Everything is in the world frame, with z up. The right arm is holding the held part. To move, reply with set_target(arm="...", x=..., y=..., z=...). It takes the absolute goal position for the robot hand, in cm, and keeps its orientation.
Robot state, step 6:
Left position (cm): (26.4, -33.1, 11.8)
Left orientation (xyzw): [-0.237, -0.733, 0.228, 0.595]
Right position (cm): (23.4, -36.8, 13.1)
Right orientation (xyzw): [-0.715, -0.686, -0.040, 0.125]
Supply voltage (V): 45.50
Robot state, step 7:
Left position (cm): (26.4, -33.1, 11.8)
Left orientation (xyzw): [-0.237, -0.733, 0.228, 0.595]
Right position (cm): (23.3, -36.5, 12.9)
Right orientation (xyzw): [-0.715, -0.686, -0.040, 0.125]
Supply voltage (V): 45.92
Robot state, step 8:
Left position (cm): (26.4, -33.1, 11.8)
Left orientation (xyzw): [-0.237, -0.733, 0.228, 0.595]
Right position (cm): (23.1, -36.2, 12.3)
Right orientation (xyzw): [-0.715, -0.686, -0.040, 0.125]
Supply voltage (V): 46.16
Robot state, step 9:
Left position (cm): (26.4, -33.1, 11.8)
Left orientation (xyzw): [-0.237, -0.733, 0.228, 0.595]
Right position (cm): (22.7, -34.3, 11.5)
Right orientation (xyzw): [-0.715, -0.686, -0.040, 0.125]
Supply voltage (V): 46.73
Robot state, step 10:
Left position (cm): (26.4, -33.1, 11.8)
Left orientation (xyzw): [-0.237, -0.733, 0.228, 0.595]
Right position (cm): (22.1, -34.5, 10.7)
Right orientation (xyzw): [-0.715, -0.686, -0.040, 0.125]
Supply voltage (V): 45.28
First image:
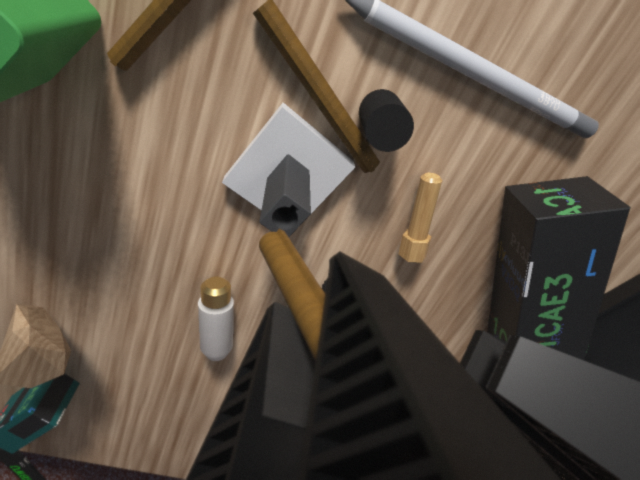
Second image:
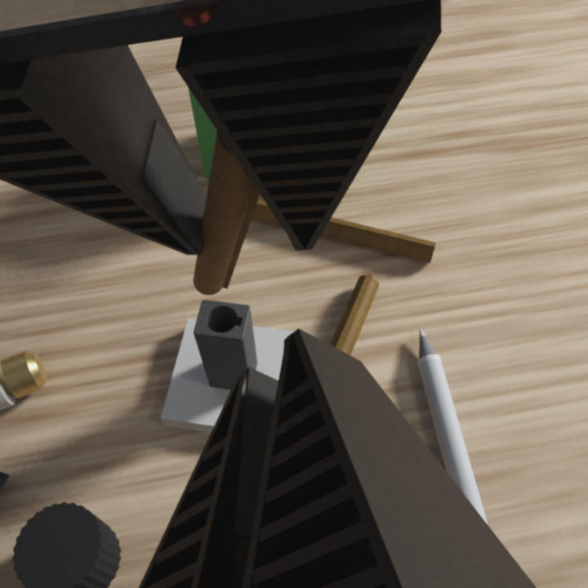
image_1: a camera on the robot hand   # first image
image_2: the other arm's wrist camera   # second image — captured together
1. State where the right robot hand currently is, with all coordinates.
(22.1, -34.5, 10.7)

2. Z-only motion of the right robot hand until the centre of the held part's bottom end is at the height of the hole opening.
set_target(arm="right", x=22.1, y=-34.5, z=8.9)
